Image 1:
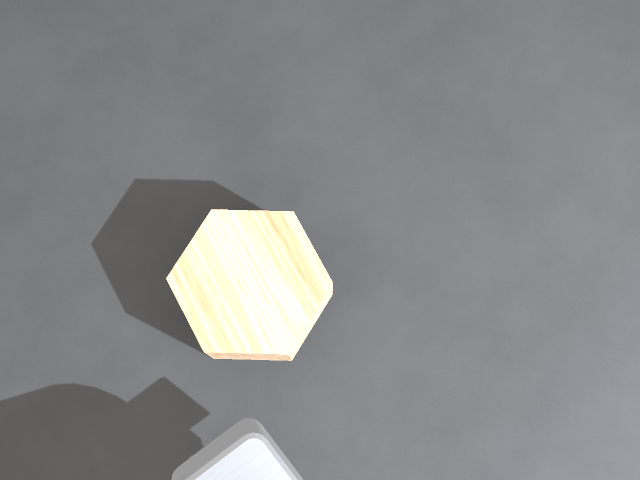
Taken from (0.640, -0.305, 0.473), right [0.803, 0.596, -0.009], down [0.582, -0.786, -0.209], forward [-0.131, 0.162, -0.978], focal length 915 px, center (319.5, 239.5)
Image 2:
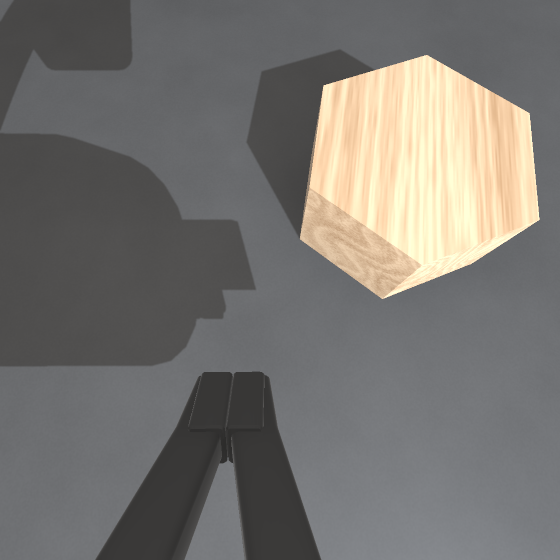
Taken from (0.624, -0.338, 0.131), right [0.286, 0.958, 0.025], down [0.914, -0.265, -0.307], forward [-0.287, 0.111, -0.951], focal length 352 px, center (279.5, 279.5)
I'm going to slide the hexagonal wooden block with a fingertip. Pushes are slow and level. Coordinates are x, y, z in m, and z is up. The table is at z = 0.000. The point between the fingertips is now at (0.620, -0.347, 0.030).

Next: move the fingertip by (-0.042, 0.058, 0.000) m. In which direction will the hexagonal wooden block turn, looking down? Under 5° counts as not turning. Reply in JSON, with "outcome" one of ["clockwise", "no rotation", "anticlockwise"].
{"outcome": "no rotation"}

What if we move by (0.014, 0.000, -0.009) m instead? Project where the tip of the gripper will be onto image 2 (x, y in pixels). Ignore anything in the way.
(249, 438)

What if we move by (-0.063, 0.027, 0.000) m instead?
(267, 175)

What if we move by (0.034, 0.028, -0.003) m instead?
(372, 489)

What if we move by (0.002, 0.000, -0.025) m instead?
(243, 396)

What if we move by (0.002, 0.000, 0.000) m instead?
(236, 397)

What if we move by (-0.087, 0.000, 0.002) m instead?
(169, 131)
